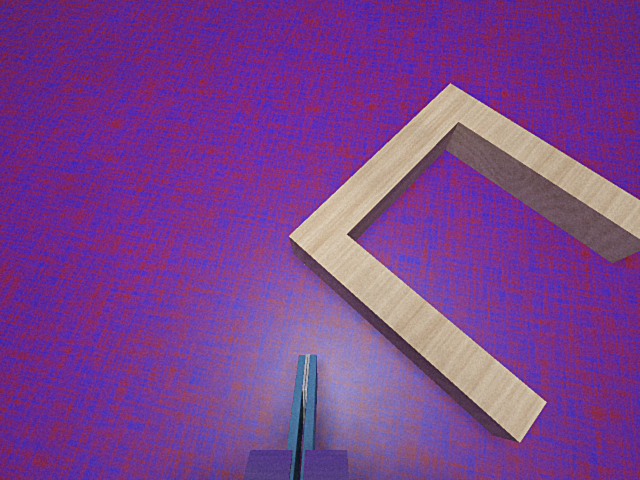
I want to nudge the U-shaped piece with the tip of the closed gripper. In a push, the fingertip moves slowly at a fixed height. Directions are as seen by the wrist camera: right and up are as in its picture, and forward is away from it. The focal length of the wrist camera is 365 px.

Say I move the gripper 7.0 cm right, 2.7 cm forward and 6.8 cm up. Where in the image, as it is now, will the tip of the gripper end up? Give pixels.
[434, 229]

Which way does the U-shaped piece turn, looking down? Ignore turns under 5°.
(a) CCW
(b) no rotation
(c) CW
b

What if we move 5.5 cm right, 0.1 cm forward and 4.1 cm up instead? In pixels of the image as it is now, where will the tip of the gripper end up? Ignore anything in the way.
[422, 283]

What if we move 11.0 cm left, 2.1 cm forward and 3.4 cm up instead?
[105, 293]
